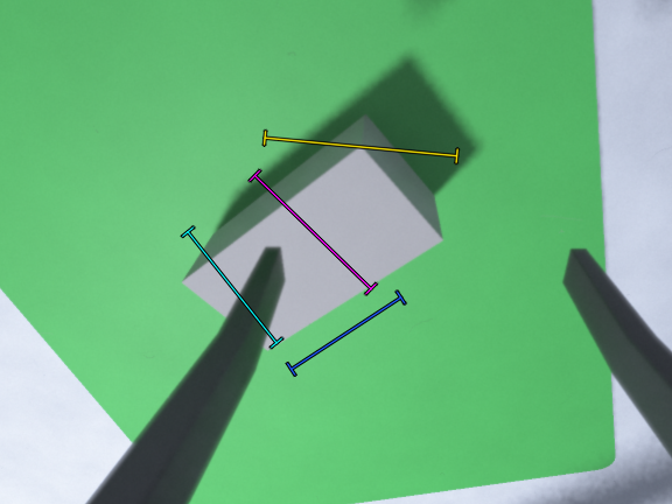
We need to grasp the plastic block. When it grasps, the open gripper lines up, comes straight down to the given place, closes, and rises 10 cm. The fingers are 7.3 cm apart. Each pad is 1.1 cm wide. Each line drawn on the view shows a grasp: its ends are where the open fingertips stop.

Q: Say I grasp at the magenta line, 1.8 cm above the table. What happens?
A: It's held firmly, and lifts cleanly.
